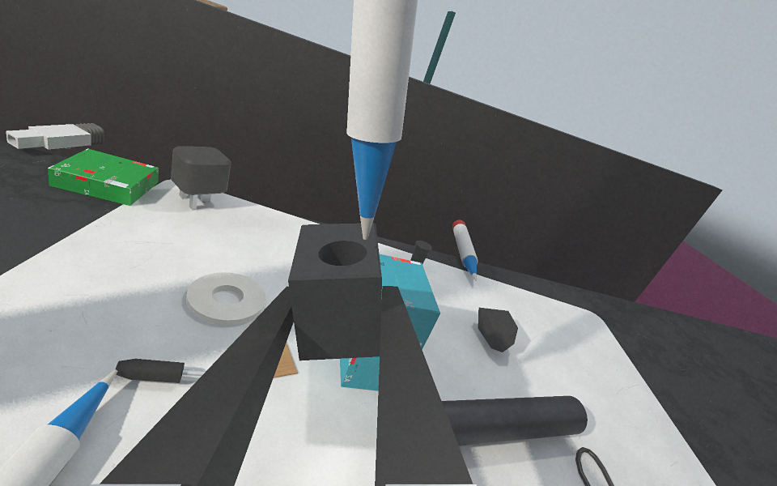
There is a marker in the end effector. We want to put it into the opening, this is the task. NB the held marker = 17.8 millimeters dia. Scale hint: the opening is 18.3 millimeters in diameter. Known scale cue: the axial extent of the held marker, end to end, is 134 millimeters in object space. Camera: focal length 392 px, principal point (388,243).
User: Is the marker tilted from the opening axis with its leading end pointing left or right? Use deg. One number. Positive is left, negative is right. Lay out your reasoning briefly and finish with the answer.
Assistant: Leading end at (365,238)
50 mm back along its center line: (377,97)
If it were straight, that would be at (362,97)
The difference has a component of 14.9 px right
At about 3.22 px/mm, that's 14.9 / 3.22 = 4.6 mm
Its rear end leans asin(4.6 / 50) = 5° that way, so its leading end points left
Answer: 5
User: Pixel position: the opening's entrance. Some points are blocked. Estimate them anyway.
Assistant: (342,252)
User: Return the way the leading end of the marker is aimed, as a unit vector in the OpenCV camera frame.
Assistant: [-0.10, 0.87, 0.48]
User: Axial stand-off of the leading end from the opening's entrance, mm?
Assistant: 5.8 mm
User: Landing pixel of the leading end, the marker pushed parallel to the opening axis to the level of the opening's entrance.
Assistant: (365,251)
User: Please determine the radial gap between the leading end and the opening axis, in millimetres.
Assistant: 8.6 mm
